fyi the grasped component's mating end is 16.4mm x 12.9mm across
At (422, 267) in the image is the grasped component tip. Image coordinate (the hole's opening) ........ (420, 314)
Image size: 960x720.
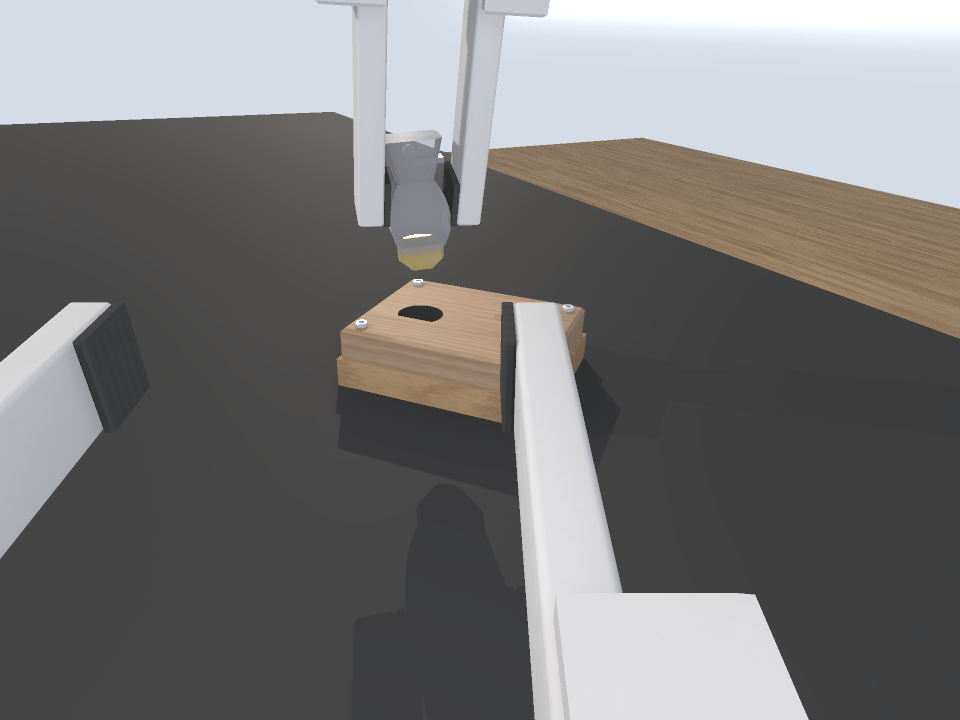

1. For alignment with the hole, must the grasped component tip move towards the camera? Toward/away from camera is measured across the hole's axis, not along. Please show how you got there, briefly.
Leading end at (422, 267), hole at (420, 314)
Gap along the axis ≈ 17.8 mm
Pushed straight in, it lands at (422, 312)
Its miss has a component of 1.7 px away from the camera
Scale that way ≈ 1.06 px/mm
Offset = 1.7 / 1.06 = 1.6 mm
Answer: Yes
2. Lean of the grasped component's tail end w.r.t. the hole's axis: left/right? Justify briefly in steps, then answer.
Leading end at (422, 267)
30 mm back along its center line: (414, 184)
If it were straight, that would be at (421, 183)
The difference has a component of 6.9 px left
At about 2.94 px/mm, that's 6.9 / 2.94 = 2.3 mm
Its tail end leans asin(2.3 / 30) = 4° that way, so its leading end points right
Answer: Left
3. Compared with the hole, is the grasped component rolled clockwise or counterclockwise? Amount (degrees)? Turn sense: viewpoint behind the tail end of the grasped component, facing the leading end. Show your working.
Across its leading end, its midline runs from (410, 268) to (433, 265)
Matched to the hole, that would run from (411, 266) to (432, 268)
So it's rolled about 35° counterclockwise
Answer: 35 degrees counterclockwise
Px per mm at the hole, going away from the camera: 1.1
